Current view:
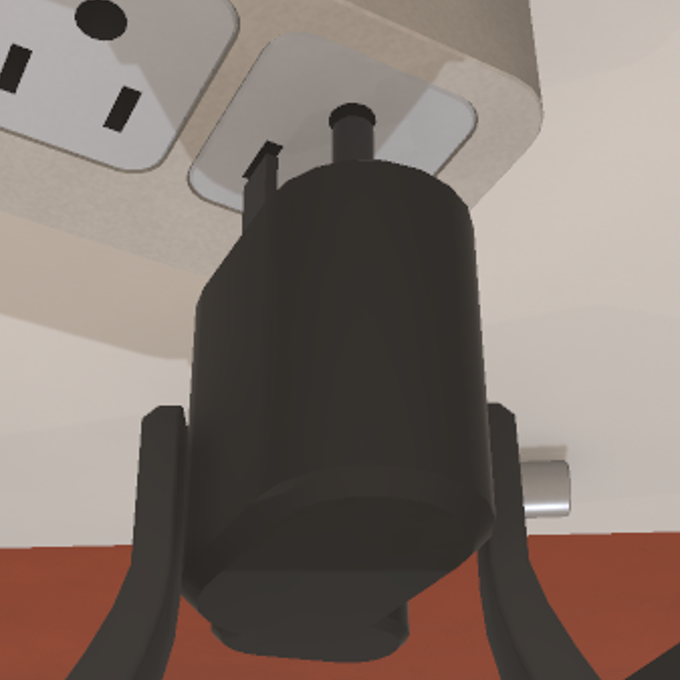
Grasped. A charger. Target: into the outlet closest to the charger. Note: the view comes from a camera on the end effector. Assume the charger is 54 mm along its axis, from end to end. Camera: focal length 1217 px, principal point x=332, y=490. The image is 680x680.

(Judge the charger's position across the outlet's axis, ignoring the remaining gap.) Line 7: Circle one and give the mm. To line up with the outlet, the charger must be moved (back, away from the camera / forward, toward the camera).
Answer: Back, away from the camera, 2 mm
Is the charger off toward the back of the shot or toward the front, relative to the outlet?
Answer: Toward the front
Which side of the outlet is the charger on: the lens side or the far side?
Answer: the lens side
